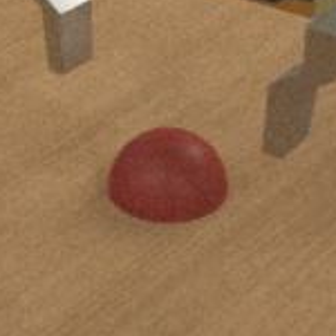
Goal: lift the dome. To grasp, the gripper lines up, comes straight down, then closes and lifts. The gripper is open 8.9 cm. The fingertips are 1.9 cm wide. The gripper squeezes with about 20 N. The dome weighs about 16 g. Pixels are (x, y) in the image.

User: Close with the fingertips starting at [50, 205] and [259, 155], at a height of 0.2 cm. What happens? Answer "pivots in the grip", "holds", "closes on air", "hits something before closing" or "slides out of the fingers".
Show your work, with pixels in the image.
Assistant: Way in: clear.
The fingers overlap it by 2.1 cm from their tips.
Width at the pads: 4.6 cm
Once gripped, the pads press on it about 5° from head-on.
Weight: about 16 g
Center of mass: [168, 168], 0.3 cm horizontally from the middle of where it's gripped
The pads can hold that.
Answer: holds
